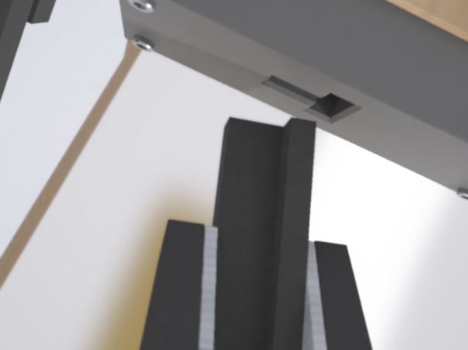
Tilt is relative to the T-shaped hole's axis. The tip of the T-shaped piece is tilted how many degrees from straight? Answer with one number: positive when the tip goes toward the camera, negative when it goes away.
-9.9°

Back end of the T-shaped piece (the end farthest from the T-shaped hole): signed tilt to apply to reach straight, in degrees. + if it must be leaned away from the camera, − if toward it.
9.9°

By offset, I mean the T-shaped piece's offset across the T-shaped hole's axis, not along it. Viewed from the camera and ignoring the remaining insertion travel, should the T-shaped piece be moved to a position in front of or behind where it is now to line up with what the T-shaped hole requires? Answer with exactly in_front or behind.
in_front

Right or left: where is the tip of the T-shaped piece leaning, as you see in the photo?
left

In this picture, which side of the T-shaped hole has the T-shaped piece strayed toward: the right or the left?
It has strayed toward the left.

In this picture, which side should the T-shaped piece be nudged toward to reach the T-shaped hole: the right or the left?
It should be nudged toward the right.

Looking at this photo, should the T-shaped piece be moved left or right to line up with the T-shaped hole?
It should be moved right.
